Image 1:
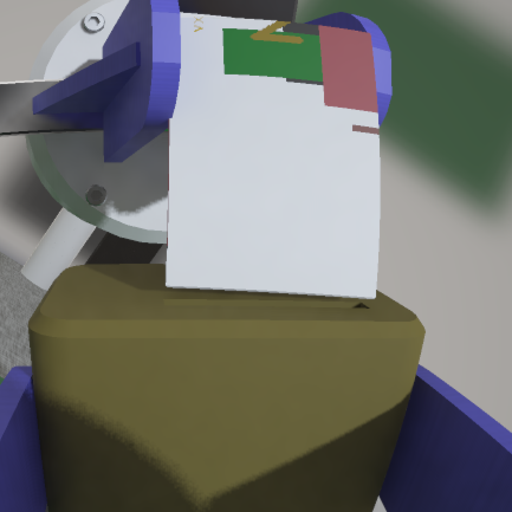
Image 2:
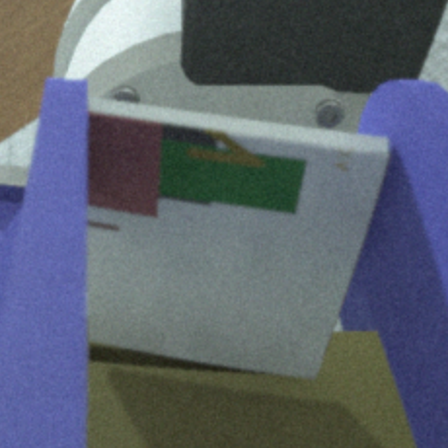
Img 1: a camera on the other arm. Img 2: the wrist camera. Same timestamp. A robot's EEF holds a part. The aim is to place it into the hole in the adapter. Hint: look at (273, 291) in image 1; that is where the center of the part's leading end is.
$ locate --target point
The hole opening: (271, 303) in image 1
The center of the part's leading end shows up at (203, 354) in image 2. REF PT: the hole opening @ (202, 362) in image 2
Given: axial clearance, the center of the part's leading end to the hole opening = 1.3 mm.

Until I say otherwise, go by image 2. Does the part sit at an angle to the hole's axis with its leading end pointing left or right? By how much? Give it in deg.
0 degrees
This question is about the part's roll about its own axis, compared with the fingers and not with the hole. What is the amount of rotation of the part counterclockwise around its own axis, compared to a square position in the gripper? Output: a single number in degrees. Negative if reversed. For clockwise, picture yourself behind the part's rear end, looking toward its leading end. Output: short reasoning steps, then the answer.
Across its leading end, its midline runs from (92, 333) to (315, 371)
Square in the fingers, that would run from (88, 358) to (314, 346)
So it's rolled about 16° clockwise
=> -16
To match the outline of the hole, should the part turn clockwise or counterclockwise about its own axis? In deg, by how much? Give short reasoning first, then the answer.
Across its leading end, its midline runs from (92, 333) to (315, 371)
Matched to the hole, that would run from (89, 346) to (316, 358)
So it's rolled about 8° clockwise
=> Counterclockwise, 8 degrees
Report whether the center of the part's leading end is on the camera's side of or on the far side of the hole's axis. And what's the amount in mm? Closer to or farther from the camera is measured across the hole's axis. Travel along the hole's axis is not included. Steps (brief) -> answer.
Image 2: leading end at (203, 354), hole at (202, 362)
Image 1: leading end at (273, 291), hole at (271, 303)
Let g be the gap along the axis, d the offset away from image 2's camera, and s the offset to the right in image 2
s ≈ -0.1 mm
In image 2 it looks 0.8 mm out along the axis: 0.67 g + 0.74 d = 0.8
In image 1 it looks 1.3 mm out along the axis: 0.96 g - 0.27 d - 0.06 s = 1.3
Solving: g = 1.3 mm, d = -0.1 mm
=> Camera's side, 0.1 mm
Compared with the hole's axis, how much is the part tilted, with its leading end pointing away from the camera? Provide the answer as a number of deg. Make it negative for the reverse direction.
10
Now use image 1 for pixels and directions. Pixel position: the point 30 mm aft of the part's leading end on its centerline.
(272, 38)
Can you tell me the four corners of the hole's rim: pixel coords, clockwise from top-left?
(163, 299), (361, 302), (369, 308), (164, 305)
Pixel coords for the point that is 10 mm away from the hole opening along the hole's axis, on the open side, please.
(278, 214)
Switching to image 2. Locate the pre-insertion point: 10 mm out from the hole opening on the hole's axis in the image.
(213, 295)
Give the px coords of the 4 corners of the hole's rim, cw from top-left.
(89, 345), (314, 359), (316, 375), (86, 361)
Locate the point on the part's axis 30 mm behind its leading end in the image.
(232, 144)
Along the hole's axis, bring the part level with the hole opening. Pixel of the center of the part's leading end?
(201, 362)
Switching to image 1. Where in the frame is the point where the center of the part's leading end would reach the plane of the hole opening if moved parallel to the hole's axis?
(272, 303)
